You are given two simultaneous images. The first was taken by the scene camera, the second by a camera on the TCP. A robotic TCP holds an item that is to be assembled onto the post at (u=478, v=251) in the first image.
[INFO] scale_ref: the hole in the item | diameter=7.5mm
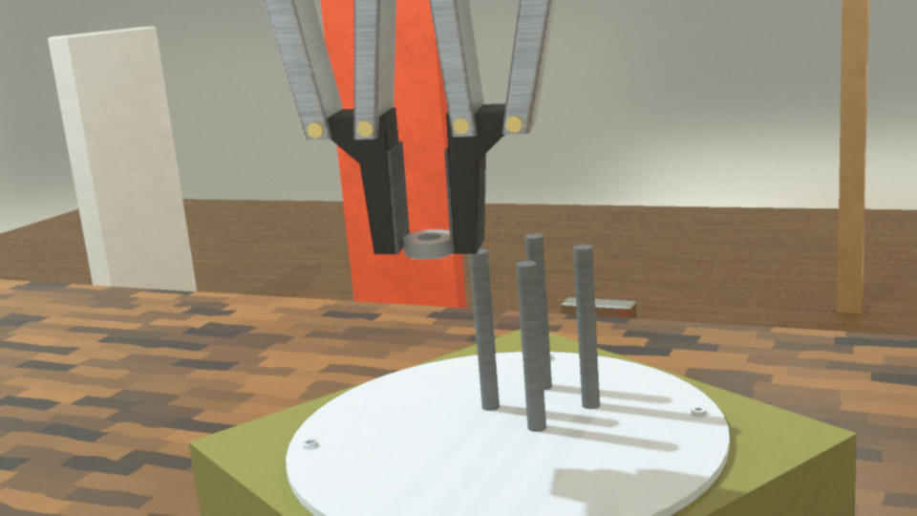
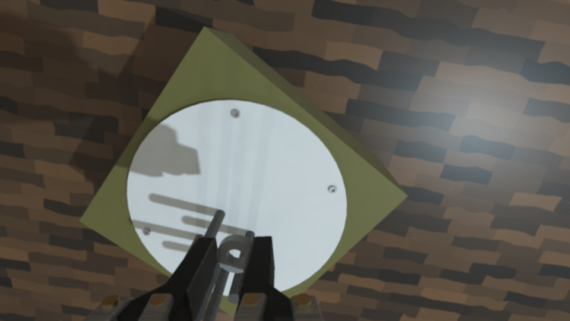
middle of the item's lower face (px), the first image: [430, 252]
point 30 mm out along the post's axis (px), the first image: [471, 164]
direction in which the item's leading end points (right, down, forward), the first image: [0.06, 0.95, 0.29]
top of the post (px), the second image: [234, 298]
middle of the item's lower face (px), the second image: [237, 250]
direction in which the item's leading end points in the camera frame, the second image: [0.07, -0.32, 0.94]
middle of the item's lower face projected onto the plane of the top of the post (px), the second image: [241, 236]
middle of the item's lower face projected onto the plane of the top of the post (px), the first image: [433, 283]

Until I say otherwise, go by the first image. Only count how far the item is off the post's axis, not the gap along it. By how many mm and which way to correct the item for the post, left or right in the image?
15.5 mm right

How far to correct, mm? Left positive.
-15.5 mm

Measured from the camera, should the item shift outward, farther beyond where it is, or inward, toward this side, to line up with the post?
Outward

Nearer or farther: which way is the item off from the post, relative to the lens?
Nearer

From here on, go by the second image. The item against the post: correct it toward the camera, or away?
away

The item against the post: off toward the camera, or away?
toward the camera
